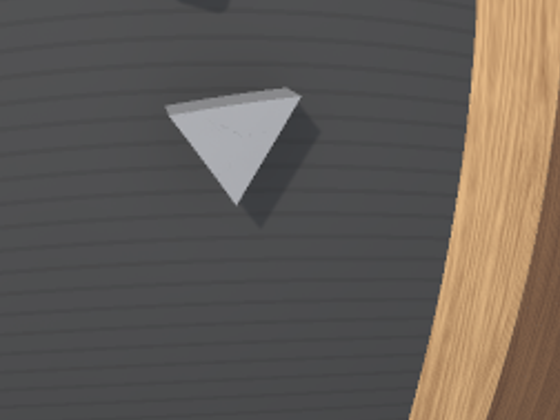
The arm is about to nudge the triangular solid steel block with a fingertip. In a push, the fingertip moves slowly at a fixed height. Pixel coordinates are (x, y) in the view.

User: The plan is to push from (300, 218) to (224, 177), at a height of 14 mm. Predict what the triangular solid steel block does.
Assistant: It slides, and turns clockwise by about 30° (seen from above).
